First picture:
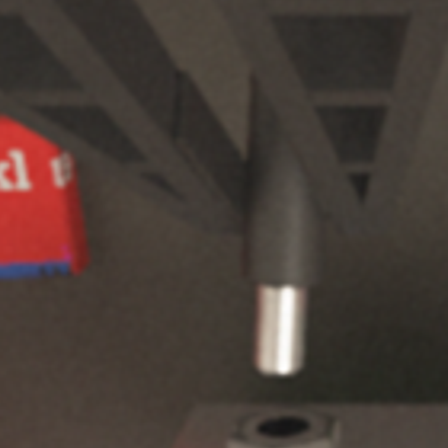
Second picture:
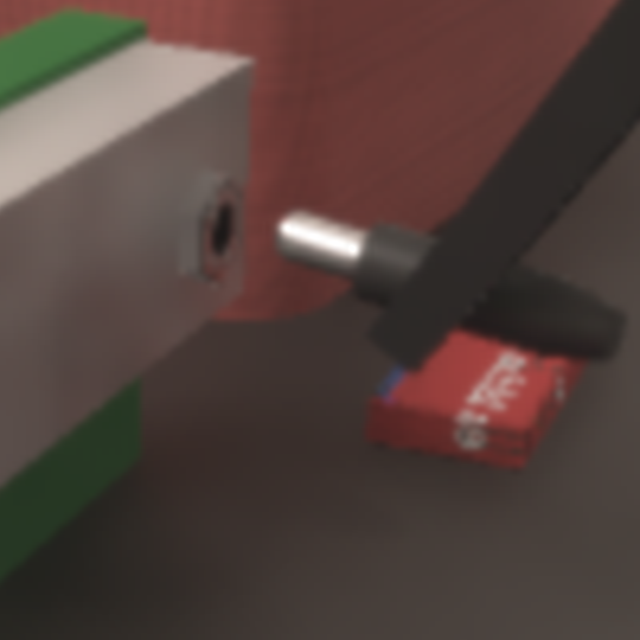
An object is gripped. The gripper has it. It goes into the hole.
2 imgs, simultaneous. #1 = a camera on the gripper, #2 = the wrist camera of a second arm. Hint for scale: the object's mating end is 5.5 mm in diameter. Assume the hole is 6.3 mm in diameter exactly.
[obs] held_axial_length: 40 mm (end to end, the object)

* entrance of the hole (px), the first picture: (283, 427)
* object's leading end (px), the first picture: (277, 369)
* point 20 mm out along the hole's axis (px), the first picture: (271, 262)
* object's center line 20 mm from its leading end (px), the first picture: (286, 196)
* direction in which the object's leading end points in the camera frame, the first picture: [-0.10, 0.95, 0.30]
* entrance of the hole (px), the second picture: (222, 229)
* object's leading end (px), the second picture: (284, 234)
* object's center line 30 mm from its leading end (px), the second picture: (529, 310)
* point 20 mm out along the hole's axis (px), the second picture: (389, 260)
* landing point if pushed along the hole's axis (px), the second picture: (223, 223)
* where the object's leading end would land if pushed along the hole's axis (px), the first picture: (282, 430)

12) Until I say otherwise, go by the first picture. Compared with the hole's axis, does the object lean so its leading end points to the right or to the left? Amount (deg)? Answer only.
left, 7 degrees

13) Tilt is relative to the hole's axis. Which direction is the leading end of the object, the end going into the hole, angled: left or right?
left

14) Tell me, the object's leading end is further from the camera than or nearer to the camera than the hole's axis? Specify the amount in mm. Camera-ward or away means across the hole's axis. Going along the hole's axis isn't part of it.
nearer, 0.8 mm

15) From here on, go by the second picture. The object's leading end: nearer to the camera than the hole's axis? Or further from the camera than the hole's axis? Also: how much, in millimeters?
nearer, 0.3 mm

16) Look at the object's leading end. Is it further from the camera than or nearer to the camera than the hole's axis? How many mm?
nearer, 0.3 mm
